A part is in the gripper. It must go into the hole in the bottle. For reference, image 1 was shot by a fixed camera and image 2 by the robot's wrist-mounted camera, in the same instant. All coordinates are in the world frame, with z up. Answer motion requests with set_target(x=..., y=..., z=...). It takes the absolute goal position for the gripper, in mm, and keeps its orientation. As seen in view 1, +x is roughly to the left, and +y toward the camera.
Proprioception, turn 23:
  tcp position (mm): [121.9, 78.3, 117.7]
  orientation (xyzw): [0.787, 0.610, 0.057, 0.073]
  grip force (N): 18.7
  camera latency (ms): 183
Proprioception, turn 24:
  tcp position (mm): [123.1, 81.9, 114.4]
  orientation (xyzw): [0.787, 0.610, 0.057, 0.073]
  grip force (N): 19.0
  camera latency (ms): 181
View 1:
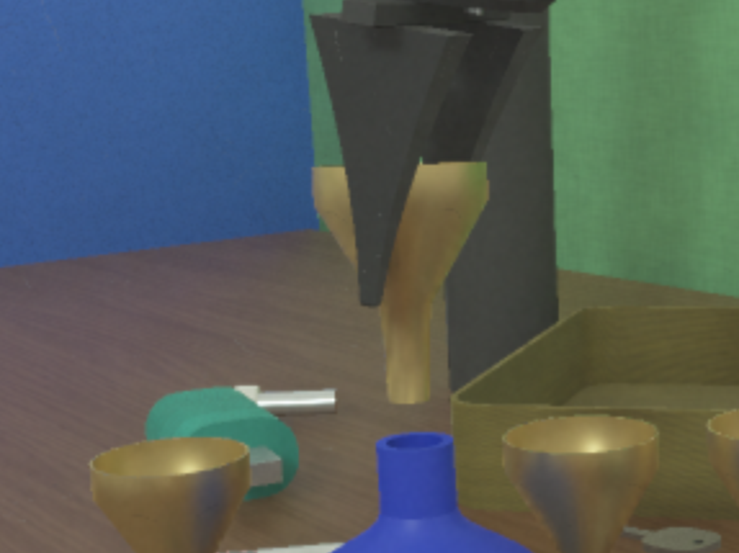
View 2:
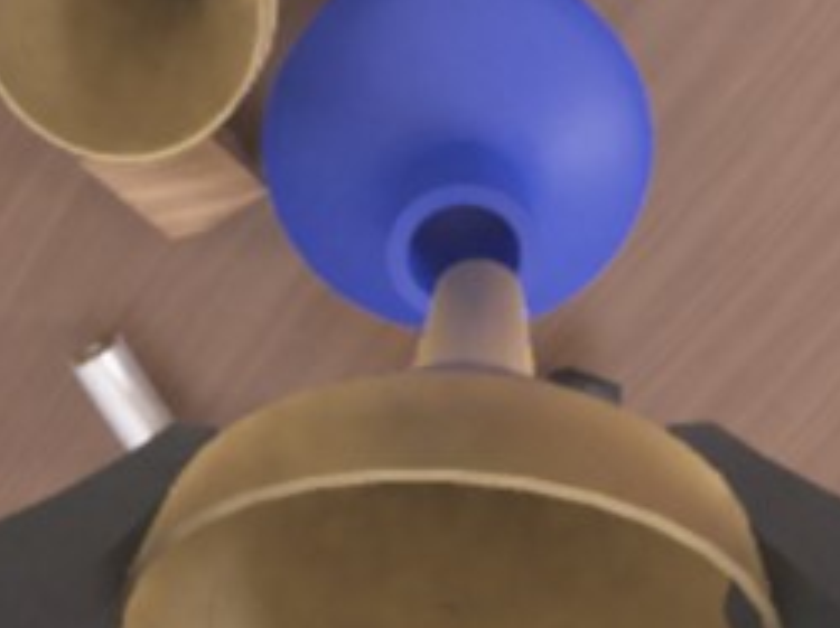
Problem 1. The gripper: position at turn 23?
[121.9, 78.3, 117.7]
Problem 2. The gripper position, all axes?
[123.1, 81.9, 114.4]
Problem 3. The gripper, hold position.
set_target(x=123.1, y=81.9, z=114.4)
